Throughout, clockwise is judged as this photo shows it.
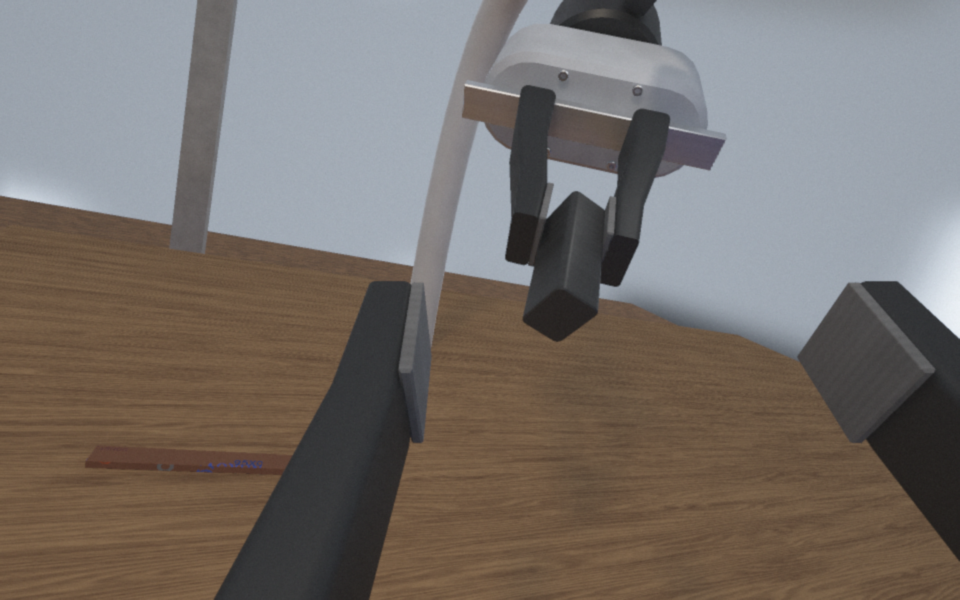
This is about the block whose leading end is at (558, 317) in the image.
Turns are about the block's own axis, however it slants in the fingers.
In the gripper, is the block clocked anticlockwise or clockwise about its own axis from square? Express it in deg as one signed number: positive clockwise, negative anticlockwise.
25
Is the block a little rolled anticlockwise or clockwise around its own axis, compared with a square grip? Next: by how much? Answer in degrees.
Clockwise, 25 degrees
